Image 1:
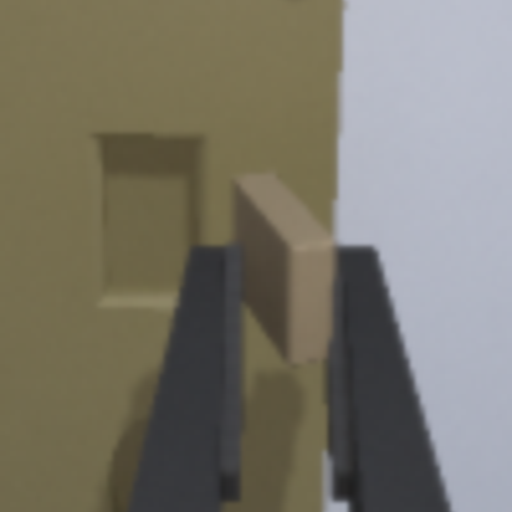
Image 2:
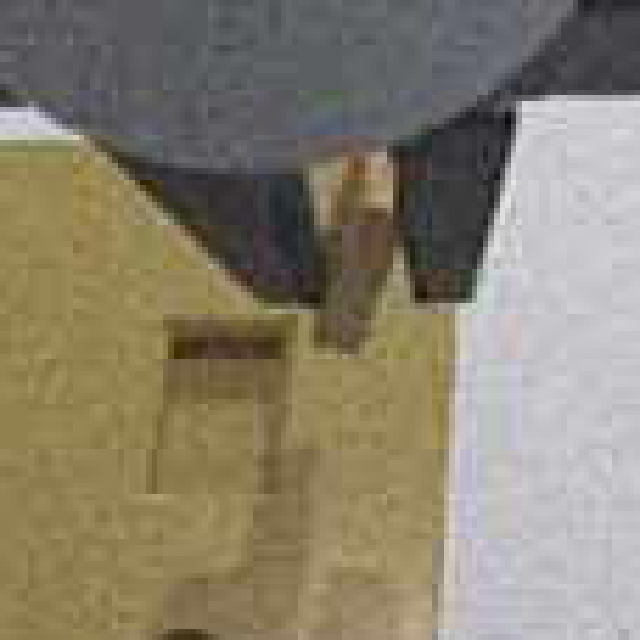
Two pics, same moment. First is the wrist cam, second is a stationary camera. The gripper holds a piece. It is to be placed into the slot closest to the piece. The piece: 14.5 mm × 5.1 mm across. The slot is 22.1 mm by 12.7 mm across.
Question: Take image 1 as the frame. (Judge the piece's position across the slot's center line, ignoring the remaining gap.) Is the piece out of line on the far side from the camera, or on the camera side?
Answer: On the camera side, 5.4 mm.
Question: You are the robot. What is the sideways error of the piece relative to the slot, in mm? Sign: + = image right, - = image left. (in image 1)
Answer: +12.9 mm
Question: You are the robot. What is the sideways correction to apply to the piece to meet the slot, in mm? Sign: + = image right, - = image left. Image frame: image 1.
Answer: -12.9 mm
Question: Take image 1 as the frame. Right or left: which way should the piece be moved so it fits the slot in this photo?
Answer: left
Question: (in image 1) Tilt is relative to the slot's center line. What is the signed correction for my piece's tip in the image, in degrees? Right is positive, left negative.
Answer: 18°
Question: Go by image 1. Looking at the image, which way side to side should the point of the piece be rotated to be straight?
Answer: Right
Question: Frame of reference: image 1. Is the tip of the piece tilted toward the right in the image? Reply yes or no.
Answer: no
